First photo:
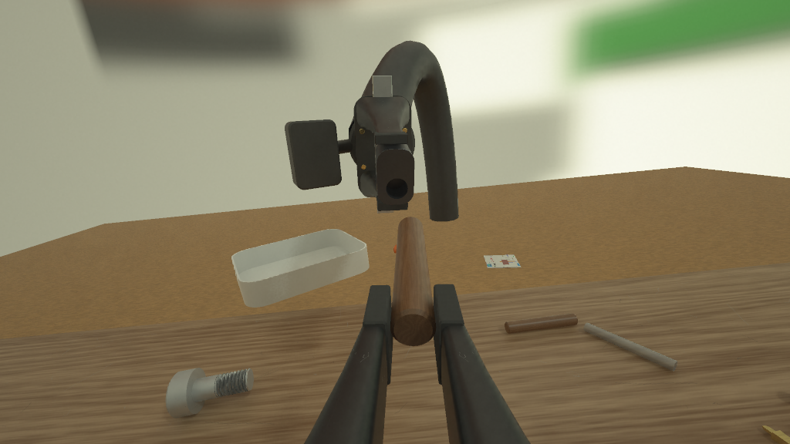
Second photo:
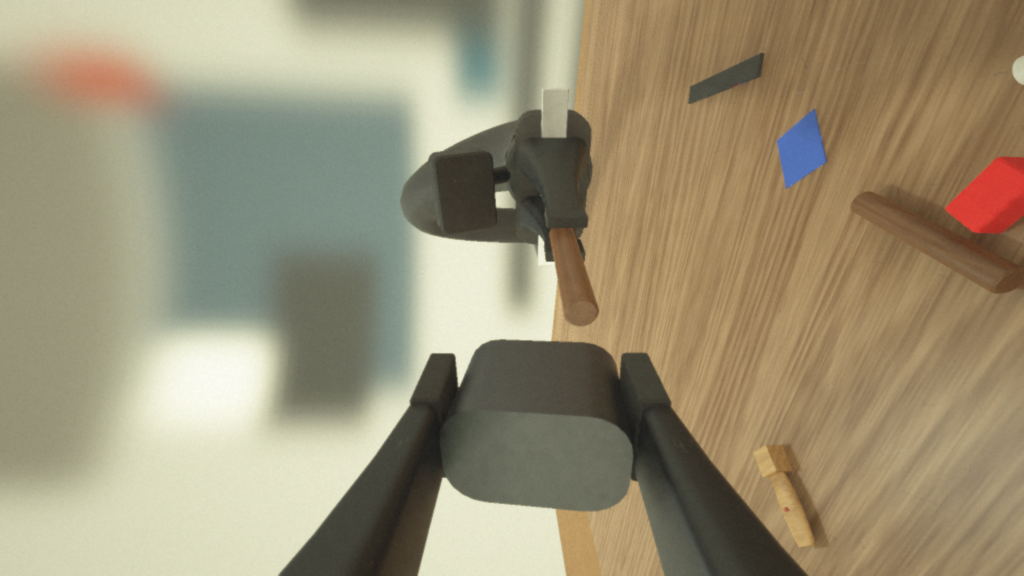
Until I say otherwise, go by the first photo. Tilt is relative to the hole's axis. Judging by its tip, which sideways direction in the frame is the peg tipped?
Right

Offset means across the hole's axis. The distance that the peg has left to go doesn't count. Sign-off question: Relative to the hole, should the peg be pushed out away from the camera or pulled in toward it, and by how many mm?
In toward the camera, 4.5 mm

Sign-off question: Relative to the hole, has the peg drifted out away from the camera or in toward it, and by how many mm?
Out away from the camera, 4.5 mm

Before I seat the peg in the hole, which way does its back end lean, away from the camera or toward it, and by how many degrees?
Toward the camera, by 8 degrees.

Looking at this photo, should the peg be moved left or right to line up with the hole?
It should be moved left.

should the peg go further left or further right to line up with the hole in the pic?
further left
